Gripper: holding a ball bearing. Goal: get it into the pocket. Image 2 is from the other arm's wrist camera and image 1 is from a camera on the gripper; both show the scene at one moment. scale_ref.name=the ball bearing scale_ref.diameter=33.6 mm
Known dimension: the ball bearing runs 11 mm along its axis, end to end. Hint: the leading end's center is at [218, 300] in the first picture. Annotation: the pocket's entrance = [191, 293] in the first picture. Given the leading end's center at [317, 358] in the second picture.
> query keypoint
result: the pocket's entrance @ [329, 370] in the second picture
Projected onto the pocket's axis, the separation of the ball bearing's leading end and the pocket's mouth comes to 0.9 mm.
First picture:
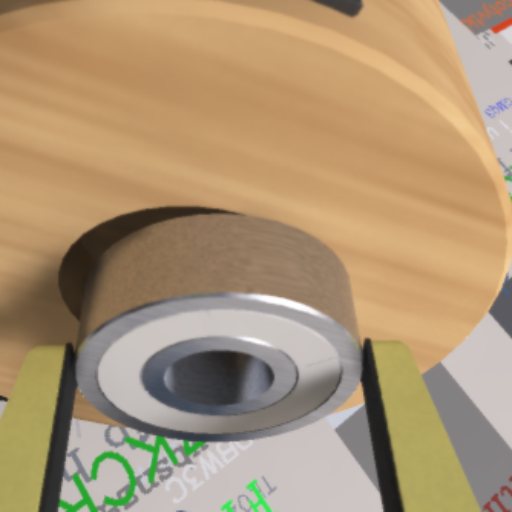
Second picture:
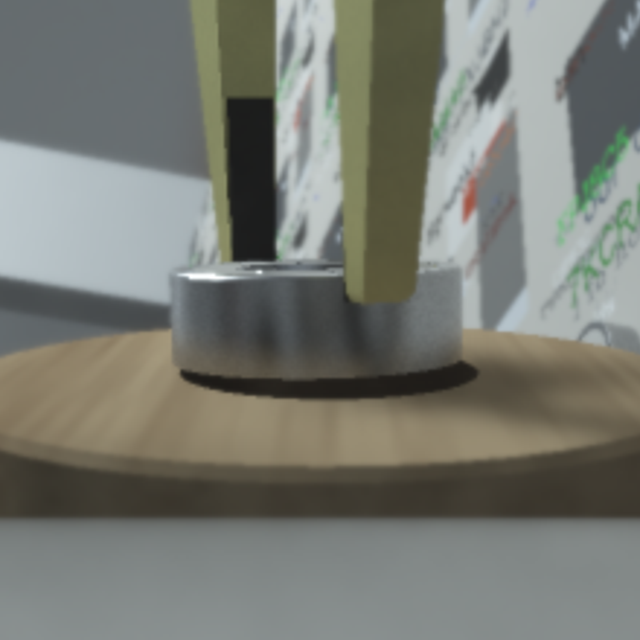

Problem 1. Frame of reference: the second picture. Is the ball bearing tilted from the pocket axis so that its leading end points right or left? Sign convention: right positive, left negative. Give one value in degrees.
+1

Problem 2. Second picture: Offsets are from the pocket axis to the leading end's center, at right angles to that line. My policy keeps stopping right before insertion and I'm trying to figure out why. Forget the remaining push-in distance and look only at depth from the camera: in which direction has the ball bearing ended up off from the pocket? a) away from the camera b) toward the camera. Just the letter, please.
a

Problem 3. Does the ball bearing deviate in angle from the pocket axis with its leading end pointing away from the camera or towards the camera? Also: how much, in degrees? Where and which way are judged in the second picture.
Towards, 2°

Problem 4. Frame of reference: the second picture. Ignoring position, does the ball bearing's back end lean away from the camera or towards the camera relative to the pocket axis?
Away
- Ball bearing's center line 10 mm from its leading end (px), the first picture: [219, 374]
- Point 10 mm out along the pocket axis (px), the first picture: [186, 366]
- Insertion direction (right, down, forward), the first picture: [0.02, -0.65, 0.76]
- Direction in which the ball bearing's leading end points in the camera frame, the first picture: [-0.02, -0.65, 0.76]
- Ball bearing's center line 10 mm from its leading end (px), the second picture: [315, 271]
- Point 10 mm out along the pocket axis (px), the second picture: [329, 282]
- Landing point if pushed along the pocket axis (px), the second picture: [317, 365]
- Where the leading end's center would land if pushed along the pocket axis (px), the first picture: [218, 294]

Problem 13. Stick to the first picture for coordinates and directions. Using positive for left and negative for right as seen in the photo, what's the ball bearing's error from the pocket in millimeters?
-3 mm

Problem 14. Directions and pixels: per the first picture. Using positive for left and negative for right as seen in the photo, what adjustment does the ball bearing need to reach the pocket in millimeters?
+3 mm
